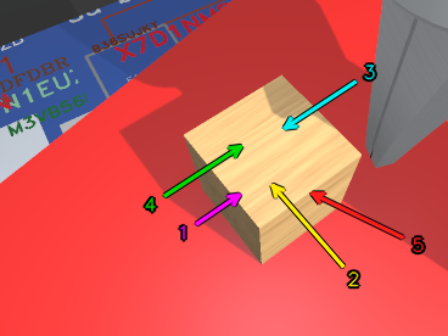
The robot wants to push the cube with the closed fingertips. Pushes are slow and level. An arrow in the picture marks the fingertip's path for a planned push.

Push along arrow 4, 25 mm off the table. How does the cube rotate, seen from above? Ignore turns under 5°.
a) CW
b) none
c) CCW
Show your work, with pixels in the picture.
The push goes from (165, 195) to (240, 146).
In the picture, it goes mostly right.
The center of mass is at (271, 175).
The push's line passes above the center of mass.
Pushing right, above the center of mass, turns it clockwise.
Answer: a
